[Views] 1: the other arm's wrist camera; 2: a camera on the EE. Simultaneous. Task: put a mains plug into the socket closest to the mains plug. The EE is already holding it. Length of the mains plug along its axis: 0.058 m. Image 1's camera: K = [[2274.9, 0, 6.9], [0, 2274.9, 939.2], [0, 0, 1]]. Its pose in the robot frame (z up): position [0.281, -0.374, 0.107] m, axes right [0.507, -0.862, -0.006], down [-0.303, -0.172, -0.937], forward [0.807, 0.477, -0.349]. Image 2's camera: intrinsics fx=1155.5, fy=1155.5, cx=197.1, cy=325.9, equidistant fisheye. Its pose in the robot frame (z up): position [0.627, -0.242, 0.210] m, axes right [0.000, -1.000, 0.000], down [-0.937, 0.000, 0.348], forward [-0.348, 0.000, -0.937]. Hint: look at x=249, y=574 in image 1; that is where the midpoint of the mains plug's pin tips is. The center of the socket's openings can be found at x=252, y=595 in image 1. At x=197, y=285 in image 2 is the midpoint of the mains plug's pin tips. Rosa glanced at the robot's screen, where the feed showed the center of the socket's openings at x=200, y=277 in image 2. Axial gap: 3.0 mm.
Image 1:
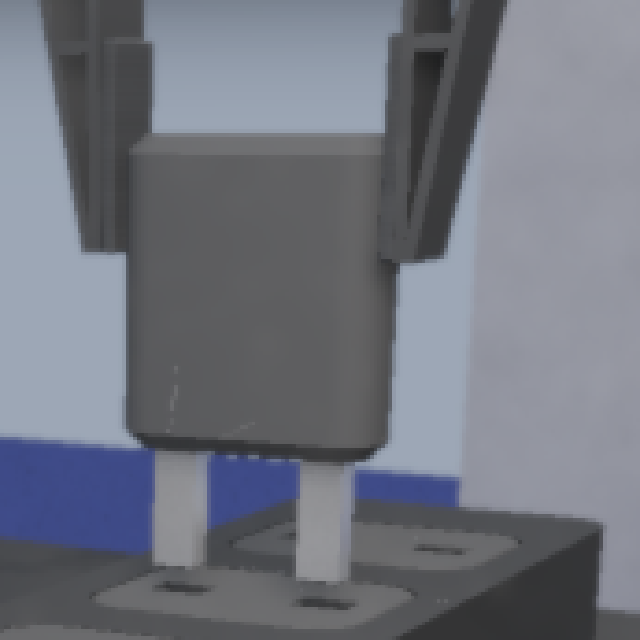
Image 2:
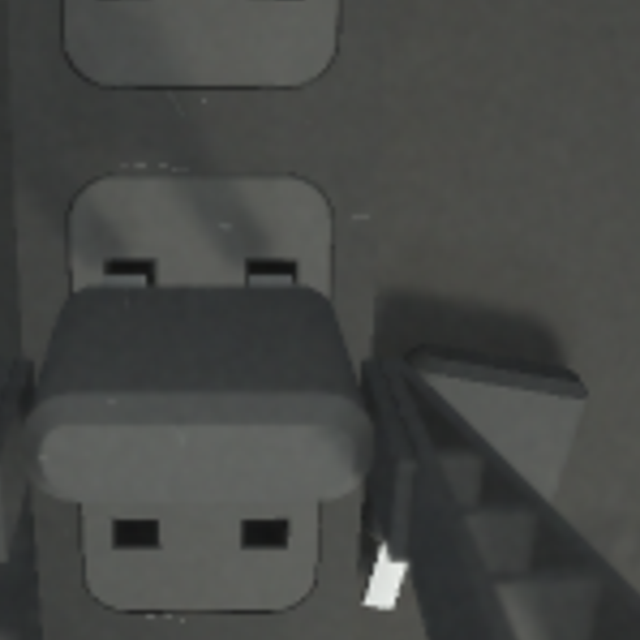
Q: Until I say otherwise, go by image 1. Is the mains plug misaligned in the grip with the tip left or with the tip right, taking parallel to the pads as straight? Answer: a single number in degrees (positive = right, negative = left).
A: 0
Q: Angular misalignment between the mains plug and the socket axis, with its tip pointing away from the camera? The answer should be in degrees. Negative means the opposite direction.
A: 0
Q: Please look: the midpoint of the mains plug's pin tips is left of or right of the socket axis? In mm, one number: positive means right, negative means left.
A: -0.5
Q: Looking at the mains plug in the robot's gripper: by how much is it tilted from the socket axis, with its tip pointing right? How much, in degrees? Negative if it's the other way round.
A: 0
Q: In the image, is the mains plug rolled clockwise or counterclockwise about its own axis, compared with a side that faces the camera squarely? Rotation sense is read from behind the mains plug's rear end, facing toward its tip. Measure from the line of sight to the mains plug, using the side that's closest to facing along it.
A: clockwise
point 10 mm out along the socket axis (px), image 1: x=255, y=524
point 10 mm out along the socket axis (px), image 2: x=200, y=298
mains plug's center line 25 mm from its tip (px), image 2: x=197, y=344
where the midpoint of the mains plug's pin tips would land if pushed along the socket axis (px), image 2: x=197, y=279
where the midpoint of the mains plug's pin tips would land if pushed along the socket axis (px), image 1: x=248, y=595
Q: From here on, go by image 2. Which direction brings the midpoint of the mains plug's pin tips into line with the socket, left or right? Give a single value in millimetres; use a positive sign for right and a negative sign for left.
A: 0.5
